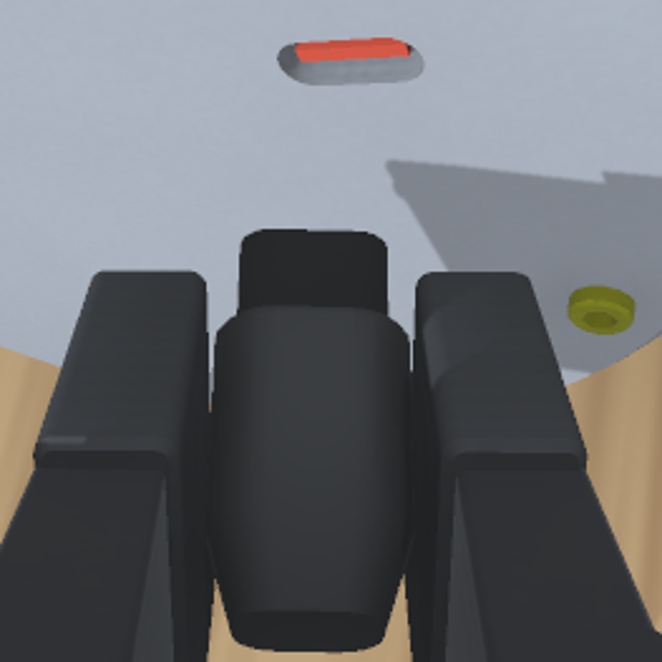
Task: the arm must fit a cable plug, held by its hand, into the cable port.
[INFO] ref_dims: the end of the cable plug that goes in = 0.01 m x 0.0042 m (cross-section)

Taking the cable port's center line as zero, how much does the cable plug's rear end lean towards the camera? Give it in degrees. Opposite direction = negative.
6
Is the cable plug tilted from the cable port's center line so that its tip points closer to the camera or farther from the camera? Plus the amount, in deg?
6° farther
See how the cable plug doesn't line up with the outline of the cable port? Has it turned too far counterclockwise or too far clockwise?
clockwise
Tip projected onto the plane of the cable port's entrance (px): (347, 107)
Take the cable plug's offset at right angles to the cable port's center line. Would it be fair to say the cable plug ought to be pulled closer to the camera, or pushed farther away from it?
pulled
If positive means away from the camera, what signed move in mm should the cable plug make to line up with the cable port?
-5 mm
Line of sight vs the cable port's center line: 53°
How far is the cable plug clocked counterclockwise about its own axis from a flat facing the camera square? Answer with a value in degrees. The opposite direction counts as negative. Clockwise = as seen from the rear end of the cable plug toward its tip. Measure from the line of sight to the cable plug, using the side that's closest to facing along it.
-1
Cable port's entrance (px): (349, 62)
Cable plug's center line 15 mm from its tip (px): (310, 441)
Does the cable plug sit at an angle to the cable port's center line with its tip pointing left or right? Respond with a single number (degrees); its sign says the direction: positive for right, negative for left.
-11
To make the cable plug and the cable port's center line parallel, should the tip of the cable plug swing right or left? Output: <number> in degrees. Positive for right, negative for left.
11
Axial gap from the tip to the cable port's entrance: 12 mm
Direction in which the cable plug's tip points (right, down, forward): [0.01, -0.87, 0.49]
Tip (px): (313, 245)
